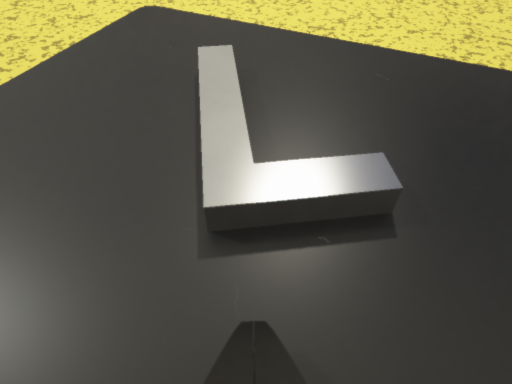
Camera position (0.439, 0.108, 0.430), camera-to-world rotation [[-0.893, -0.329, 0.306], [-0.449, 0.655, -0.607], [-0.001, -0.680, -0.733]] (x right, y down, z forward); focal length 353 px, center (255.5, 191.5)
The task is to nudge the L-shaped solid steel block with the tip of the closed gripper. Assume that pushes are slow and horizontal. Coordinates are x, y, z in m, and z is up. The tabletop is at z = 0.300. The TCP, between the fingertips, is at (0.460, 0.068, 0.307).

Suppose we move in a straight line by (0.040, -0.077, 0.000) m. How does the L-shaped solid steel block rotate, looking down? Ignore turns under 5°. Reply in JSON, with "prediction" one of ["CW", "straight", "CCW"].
{"prediction": "straight"}
